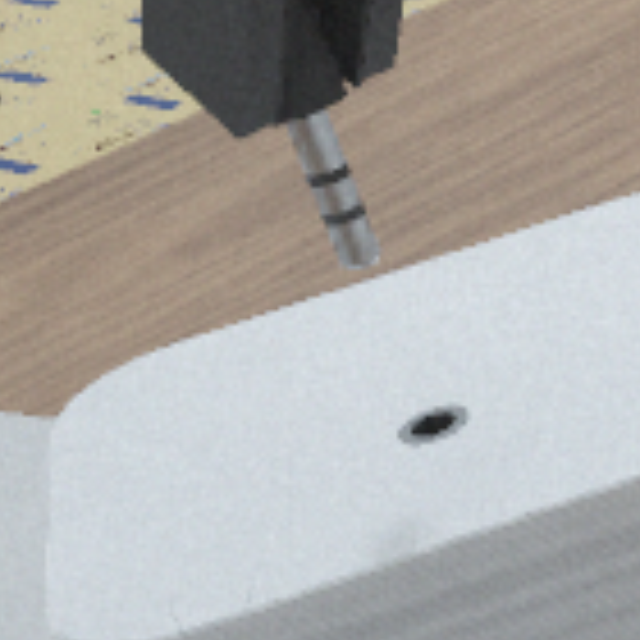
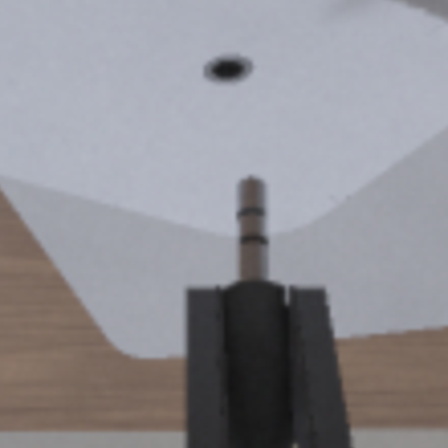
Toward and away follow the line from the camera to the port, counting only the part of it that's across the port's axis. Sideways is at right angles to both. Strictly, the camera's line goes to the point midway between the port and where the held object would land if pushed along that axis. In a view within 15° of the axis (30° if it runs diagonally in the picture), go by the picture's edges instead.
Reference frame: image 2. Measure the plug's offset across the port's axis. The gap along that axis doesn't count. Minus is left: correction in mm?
-1 mm
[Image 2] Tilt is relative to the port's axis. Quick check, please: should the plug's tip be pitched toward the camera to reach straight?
No
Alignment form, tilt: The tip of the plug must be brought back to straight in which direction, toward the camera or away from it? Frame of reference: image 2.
The tip must be brought back 4.0° away from the camera.
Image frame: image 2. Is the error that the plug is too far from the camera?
No
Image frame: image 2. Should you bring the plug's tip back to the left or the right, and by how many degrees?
The left, 3.9°
